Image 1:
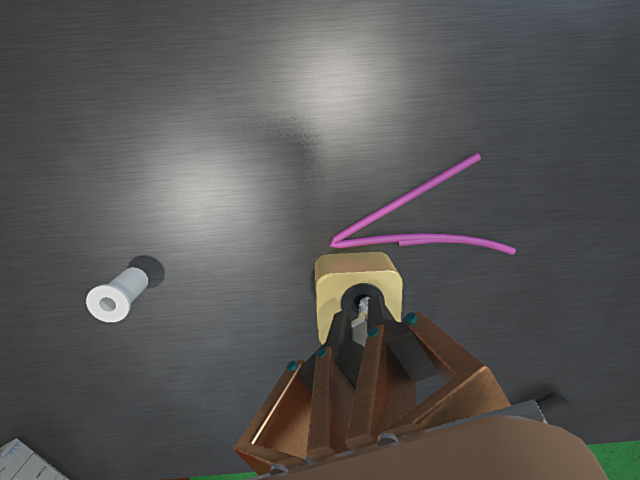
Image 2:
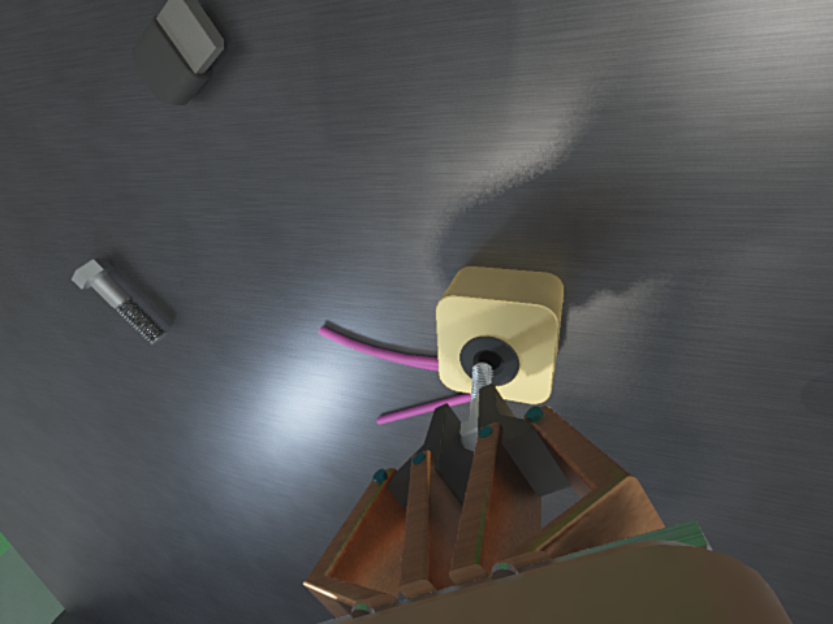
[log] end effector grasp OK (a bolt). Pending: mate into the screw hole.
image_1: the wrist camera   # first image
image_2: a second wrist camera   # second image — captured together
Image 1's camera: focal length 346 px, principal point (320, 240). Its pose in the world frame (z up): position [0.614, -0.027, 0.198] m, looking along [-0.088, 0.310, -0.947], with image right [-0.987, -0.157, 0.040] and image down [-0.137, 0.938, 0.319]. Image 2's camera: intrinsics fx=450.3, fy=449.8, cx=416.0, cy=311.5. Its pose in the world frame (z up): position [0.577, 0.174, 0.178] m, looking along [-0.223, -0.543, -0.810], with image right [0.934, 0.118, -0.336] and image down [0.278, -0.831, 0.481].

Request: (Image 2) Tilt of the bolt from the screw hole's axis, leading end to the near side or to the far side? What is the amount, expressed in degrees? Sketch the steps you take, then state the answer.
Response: Leading end at (482, 369)
10 mm back along its center line: (481, 387)
If it were straight, that would be at (476, 384)
The difference has a component of 1.6 px to the far side
At about 1.98 px/mm, that's 1.6 / 1.98 = 0.8 mm
Its rear end leans asin(0.8 / 10) = 5° that way, so its leading end points to the near side
=> 5 degrees to the near side
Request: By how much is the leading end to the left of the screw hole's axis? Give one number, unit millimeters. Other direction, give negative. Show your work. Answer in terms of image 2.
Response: Leading end at (482, 369), screw hole at (488, 363)
Gap along the axis ≈ 2.9 mm
Pushed straight in, it lands at (484, 365)
Its miss has a component of 3.3 px left
Scale that way ≈ 2.5 px/mm
Offset = 3.3 / 2.5 = 1.3 mm
=> +1.3
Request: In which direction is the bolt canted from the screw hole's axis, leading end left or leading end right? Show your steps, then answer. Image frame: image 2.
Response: Leading end at (482, 369)
10 mm back along its center line: (481, 387)
If it were straight, that would be at (476, 384)
The difference has a component of 5.6 px right
At about 2.64 px/mm, that's 5.6 / 2.64 = 2.1 mm
Its rear end leans asin(2.1 / 10) = 12° that way, so its leading end points left
=> Left
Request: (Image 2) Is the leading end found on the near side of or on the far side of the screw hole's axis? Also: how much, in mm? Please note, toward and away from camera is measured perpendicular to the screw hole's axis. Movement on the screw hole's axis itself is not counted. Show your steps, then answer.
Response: Image 2: leading end at (482, 369), screw hole at (488, 363)
Image 1: leading end at (367, 304), screw hole at (362, 304)
Let g be the gap along the axis, d the offset away from image 2's camera, and s the offset to the right in image 2
s ≈ -1.3 mm
In image 2 it looks 3.3 mm out along the axis: 0.61 g + 0.79 d = 3.3
In image 1 it looks 0.7 mm out along the axis: 0.51 g - 0.74 d - 0.45 s = 0.7
Solving: g = 3.0 mm, d = 1.9 mm
=> 1.9 mm to the far side
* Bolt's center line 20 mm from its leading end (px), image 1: (366, 319)
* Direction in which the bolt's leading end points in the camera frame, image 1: [0.15, -0.19, 0.97]
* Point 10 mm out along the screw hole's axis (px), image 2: (483, 377)
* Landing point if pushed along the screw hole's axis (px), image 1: (366, 301)
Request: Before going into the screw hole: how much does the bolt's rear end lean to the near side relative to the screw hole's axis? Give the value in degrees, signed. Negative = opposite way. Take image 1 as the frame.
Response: +10
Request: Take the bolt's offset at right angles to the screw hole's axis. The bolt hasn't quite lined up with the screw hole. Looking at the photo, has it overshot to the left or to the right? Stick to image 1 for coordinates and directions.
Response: It has overshot to the right.
